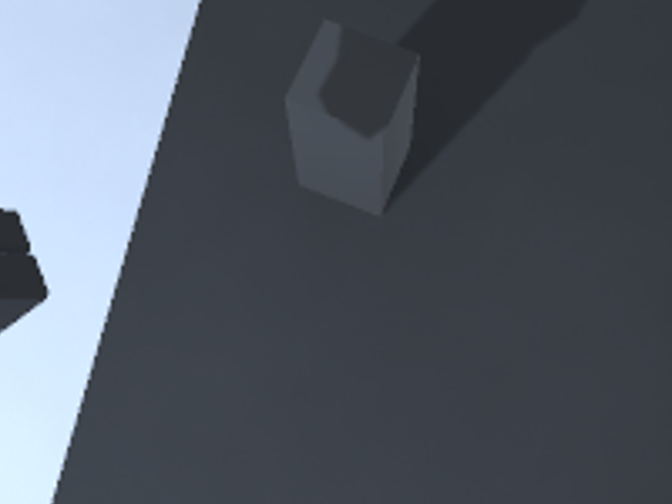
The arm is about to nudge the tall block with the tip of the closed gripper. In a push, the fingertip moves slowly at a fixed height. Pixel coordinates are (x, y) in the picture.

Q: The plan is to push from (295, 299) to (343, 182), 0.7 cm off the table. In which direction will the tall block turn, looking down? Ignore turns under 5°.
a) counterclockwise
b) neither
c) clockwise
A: b
